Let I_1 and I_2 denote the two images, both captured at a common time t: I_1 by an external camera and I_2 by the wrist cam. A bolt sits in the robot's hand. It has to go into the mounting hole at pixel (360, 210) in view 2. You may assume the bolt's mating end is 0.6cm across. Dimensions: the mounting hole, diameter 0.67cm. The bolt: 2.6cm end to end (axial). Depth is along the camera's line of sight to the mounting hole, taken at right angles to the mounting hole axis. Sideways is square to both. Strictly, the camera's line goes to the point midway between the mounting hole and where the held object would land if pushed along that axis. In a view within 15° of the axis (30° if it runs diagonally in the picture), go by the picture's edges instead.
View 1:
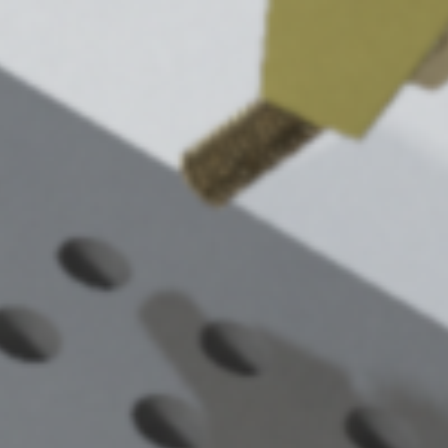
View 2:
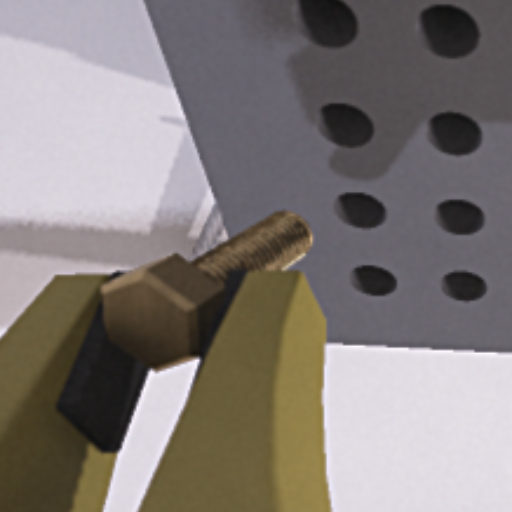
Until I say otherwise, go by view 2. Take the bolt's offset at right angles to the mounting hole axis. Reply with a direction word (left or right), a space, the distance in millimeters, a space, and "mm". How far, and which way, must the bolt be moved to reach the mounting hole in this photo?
right 7.1 mm

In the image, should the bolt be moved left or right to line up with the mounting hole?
Right

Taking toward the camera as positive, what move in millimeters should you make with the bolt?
-2.2 mm

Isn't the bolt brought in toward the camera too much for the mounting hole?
Yes

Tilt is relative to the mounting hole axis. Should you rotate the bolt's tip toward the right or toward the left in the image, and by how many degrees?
Toward the left, 20°

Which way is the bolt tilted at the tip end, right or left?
Right

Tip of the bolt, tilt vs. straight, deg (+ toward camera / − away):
-22°

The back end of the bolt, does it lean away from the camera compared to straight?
No
